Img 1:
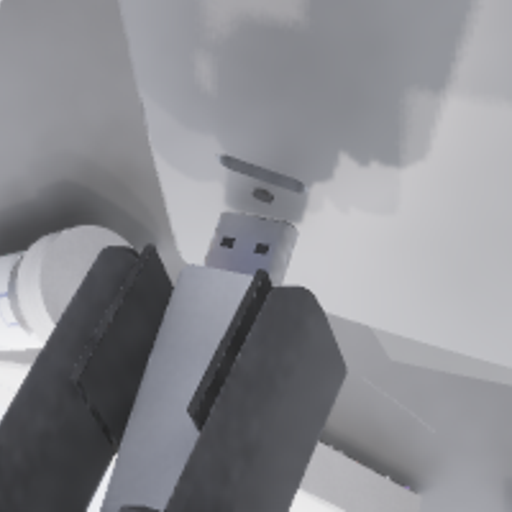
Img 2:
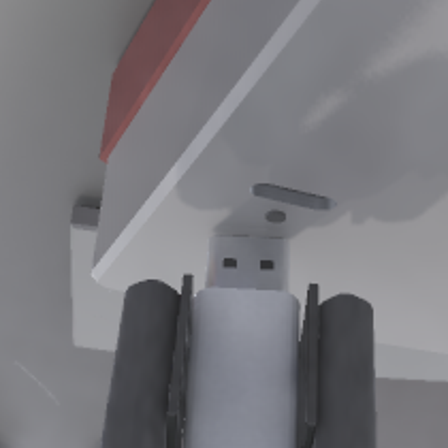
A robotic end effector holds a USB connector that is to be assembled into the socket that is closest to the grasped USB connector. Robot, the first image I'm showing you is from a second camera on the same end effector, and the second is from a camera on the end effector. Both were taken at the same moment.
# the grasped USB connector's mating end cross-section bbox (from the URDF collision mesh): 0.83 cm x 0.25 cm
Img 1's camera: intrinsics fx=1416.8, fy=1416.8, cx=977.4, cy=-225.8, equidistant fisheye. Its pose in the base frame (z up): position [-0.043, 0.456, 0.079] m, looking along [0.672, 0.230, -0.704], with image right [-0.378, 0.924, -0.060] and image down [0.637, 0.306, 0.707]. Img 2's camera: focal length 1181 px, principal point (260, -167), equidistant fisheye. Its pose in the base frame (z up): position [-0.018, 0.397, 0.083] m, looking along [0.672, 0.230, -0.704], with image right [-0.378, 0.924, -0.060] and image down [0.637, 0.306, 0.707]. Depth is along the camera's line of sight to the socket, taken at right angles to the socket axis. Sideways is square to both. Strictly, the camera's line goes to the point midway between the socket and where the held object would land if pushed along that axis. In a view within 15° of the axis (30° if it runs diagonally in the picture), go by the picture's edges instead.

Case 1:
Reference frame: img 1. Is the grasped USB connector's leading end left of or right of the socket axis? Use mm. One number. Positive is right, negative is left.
1.3

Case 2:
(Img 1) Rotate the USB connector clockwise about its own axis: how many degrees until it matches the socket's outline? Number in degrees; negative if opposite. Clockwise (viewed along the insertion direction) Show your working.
Across its leading end, its midline runs from (222, 214) to (298, 228)
Matched to the socket, that would run from (219, 207) to (301, 235)
So it's rolled about 20° counterclockwise
Answer: 20

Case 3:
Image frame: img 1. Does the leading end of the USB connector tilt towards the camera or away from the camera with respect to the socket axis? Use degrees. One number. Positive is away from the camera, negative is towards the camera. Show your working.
If it were straight, the USB connector would be seen about 70° from end-on
It's seen about 67° from end-on
Its rear end leans 70 - 67 = 3° towards the camera, so its leading end points away from the camera
Answer: 3

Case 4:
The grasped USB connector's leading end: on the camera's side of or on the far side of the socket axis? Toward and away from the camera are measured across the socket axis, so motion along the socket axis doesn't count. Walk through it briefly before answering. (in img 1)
Img 1: leading end at (260, 221), socket at (261, 174)
Img 2: leading end at (249, 240), socket at (293, 197)
Let g be the gap along the axis, d the offset away from img 1's camera, and s the offset to the right in img 1
s ≈ 1.3 mm
In img 1 it looks 4.3 mm out along the axis: 0.93 g + 0.37 d = 4.3
In img 2 it looks -4.2 mm across the axis (right is positive): -0.54 d + 0.84 s = -4.2
Solving: g = 0.7 mm, d = 9.8 mm
Answer: far side
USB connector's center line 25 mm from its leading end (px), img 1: (179, 466)
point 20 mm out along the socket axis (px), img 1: (191, 382)
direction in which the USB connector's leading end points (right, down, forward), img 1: [0.04, -0.67, 0.74]
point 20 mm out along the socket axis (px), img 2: (283, 396)
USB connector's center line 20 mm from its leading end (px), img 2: (240, 425)
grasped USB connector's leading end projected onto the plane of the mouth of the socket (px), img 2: (249, 235)
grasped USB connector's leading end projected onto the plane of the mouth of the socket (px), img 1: (262, 216)

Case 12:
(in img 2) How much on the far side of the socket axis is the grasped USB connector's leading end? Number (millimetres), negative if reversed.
9.2

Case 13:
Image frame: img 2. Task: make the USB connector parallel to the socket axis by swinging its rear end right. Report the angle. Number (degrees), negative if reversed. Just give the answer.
-1
